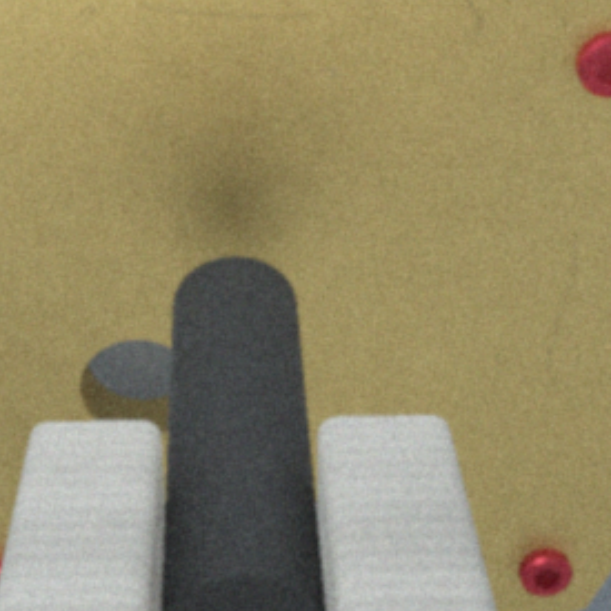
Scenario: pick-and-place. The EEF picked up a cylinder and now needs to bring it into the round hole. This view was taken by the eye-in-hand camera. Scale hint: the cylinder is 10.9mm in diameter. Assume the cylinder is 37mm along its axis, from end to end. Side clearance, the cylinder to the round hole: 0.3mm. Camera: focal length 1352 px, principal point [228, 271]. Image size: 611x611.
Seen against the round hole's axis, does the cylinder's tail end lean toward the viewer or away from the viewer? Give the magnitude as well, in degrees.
4 deg away

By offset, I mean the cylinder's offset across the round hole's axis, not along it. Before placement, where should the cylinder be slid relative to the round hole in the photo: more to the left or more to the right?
It should be slid more to the left.

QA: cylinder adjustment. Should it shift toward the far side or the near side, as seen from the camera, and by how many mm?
Far side, 15.5 mm

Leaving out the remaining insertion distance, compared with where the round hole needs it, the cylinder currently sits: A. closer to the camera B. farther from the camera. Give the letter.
A

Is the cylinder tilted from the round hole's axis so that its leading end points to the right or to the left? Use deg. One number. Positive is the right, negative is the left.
-1
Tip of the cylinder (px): [235, 308]
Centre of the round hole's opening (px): [138, 389]
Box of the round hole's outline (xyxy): [80, 340, 197, 436]
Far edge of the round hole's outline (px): [137, 436]
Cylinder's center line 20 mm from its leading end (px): [239, 463]
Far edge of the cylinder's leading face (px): [231, 358]
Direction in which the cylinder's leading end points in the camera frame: [-0.01, -0.55, 0.83]
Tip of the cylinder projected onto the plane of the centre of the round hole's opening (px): [233, 255]
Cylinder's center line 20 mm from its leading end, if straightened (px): [237, 448]
